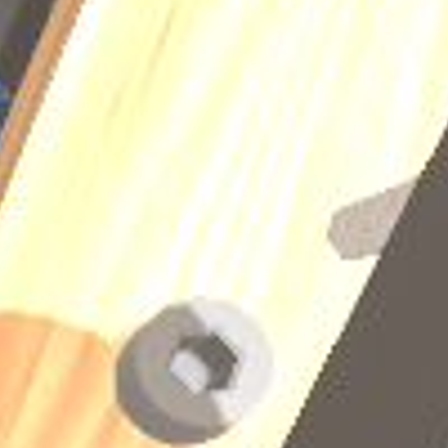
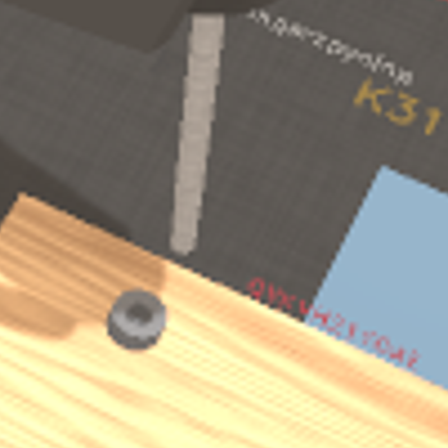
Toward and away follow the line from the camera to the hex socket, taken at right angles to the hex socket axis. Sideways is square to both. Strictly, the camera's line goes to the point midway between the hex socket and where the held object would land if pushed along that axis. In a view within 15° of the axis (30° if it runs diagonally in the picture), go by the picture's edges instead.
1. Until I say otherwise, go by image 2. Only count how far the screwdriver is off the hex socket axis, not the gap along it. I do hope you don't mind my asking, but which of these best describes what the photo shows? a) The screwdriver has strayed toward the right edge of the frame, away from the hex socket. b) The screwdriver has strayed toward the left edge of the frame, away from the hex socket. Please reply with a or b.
a
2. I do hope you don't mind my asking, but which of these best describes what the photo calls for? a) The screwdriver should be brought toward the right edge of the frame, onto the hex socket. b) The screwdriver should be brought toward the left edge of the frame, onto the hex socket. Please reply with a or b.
b
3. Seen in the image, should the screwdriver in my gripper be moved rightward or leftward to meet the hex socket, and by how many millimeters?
Leftward, 2 mm
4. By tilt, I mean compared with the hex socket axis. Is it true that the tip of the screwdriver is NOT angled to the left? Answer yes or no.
yes
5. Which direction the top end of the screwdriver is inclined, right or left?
It is inclined to the left.
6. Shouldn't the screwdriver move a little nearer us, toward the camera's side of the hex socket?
No
